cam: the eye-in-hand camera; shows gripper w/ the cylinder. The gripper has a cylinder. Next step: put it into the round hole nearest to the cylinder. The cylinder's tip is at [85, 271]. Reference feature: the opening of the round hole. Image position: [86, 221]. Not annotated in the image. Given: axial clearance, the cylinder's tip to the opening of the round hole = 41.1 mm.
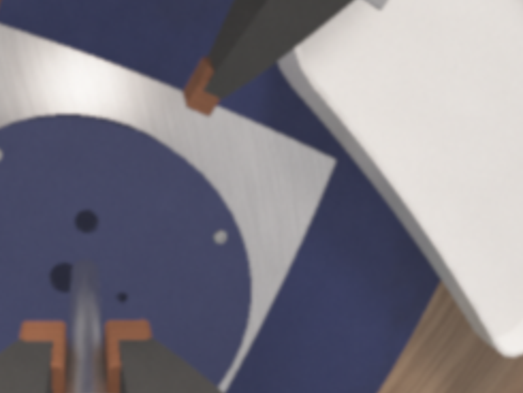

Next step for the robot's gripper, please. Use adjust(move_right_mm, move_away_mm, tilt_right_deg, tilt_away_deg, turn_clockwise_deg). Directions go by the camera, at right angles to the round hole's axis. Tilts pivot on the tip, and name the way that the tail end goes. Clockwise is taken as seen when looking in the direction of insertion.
adjust(0.6, -2.7, 0, -2, 0)
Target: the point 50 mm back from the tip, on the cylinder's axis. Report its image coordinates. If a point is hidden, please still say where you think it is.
[85, 374]
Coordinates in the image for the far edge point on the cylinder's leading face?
[85, 282]
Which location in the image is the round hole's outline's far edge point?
[86, 233]
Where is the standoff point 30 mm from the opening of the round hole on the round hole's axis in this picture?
[87, 248]
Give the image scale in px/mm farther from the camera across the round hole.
2.8
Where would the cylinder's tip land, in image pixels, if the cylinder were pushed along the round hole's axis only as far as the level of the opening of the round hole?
[84, 229]
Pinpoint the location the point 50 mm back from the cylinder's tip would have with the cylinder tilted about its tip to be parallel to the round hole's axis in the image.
[86, 367]
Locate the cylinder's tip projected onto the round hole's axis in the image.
[87, 261]
